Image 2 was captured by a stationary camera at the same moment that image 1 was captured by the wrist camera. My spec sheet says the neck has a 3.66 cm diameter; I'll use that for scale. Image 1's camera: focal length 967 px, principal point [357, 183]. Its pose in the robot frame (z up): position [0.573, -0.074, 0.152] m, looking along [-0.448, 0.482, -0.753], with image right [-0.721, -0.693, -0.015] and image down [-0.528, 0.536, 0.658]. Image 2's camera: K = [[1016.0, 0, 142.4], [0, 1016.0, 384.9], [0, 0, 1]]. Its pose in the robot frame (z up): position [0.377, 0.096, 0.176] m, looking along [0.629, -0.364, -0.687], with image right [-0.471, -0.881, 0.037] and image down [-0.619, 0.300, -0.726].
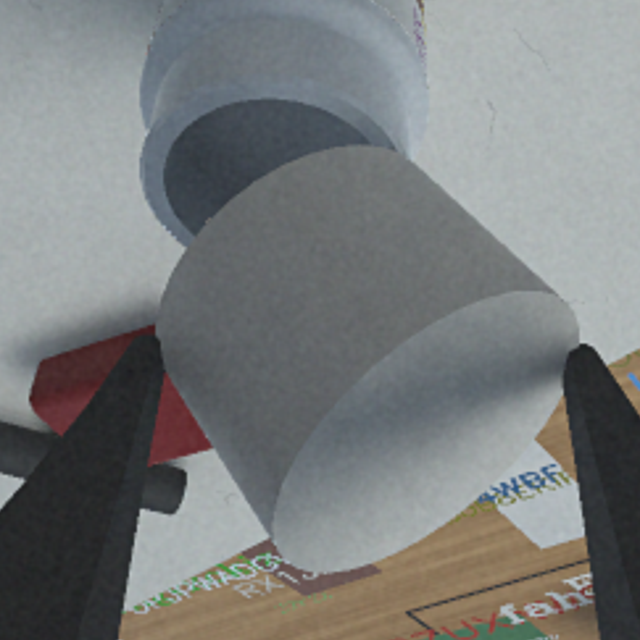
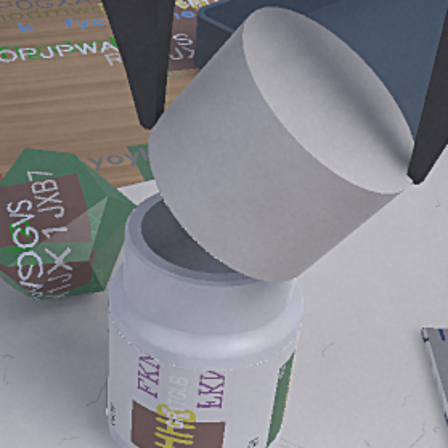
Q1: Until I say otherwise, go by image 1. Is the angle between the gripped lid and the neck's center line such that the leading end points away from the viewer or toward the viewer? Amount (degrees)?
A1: 5° away

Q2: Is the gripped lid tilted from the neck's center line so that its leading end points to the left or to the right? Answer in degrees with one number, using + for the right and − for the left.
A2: -34

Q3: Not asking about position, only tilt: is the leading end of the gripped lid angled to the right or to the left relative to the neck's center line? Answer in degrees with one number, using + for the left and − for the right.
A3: 34

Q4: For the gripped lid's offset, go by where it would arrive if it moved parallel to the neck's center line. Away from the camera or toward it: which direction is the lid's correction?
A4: Toward the camera.

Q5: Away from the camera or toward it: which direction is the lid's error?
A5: Away from the camera.

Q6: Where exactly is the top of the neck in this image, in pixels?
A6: [275, 188]

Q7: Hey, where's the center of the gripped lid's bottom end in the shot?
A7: [304, 280]

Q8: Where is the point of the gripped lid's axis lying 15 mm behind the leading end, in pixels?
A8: [369, 358]

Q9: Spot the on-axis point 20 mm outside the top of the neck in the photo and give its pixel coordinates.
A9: [262, 300]

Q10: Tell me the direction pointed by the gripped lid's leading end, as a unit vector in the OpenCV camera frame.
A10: [-0.55, -0.55, 0.63]

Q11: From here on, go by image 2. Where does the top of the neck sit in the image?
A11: [212, 229]

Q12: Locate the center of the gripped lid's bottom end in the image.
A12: [233, 193]

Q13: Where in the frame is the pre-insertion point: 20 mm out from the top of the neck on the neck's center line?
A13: [221, 144]

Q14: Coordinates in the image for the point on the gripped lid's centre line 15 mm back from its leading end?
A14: [284, 145]

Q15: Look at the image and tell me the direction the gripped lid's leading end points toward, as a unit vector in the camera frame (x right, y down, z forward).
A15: [-0.56, 0.47, 0.68]

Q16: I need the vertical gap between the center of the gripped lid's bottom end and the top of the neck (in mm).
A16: 12.5

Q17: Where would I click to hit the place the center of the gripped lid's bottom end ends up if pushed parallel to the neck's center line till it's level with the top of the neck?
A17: [227, 246]

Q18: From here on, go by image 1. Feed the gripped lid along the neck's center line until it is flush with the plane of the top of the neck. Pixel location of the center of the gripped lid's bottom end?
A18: [309, 213]

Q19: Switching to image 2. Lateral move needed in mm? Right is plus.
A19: -3.4 mm

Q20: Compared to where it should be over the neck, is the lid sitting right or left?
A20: right
